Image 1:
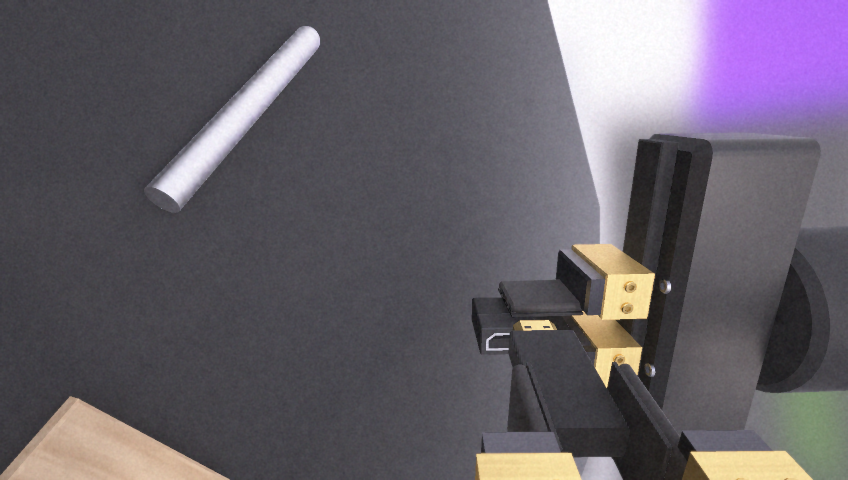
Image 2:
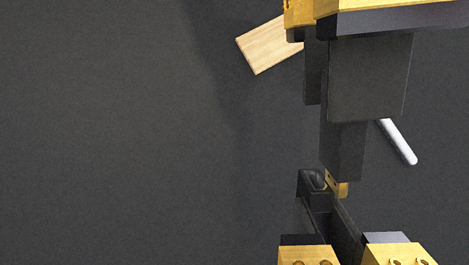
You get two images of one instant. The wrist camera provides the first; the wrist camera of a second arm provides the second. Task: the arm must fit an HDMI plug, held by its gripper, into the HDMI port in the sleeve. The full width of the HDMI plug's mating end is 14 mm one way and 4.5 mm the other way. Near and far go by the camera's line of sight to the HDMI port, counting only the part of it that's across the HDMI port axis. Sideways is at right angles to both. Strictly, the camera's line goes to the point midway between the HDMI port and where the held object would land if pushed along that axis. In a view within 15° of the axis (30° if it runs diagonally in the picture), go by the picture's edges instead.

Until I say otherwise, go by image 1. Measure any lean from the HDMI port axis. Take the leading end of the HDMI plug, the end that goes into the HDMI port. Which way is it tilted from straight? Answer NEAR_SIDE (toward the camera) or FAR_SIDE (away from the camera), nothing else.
NEAR_SIDE

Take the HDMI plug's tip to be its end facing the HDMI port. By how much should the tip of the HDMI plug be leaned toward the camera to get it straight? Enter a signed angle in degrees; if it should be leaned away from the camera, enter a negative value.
-3.3°

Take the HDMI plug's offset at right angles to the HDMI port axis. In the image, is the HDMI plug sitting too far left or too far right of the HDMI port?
Right

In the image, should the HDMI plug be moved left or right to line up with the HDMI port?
Left

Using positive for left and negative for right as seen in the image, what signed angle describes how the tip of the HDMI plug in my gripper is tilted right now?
-2.6°

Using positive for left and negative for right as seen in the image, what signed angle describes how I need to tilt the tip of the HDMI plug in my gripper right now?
2.6°

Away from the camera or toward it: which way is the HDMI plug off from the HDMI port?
toward

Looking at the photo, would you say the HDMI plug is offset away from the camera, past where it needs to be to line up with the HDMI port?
No

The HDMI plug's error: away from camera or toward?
Toward the camera.
